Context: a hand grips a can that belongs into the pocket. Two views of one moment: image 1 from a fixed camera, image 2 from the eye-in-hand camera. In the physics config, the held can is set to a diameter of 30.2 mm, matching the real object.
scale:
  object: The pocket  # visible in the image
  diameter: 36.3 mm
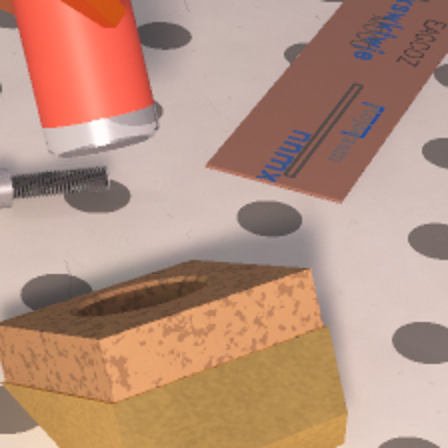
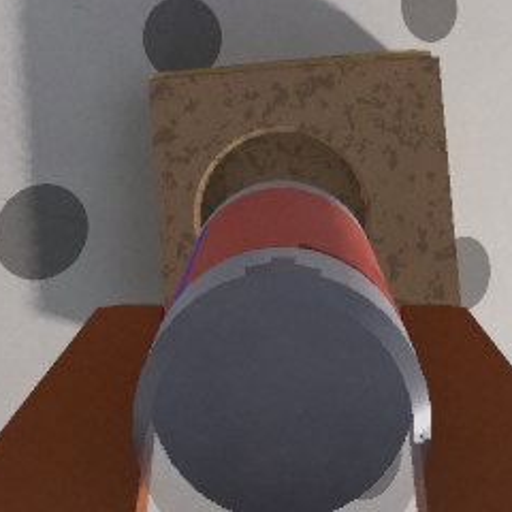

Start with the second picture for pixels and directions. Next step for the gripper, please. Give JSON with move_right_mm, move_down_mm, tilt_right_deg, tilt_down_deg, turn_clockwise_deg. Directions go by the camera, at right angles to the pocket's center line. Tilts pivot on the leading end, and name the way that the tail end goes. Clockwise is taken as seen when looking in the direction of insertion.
{"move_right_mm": 0.0, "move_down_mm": 0.0, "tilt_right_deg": 0, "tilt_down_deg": 0, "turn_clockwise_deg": 0}
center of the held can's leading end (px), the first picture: (105, 146)
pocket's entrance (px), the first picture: (140, 295)
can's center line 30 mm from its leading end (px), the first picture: (79, 36)
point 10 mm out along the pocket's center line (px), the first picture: (132, 260)
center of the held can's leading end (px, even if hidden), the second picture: (282, 269)
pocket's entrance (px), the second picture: (282, 216)
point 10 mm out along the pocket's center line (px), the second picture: (282, 226)
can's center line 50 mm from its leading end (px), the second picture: (282, 397)
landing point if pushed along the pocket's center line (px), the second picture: (282, 216)
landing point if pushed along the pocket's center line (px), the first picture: (140, 295)
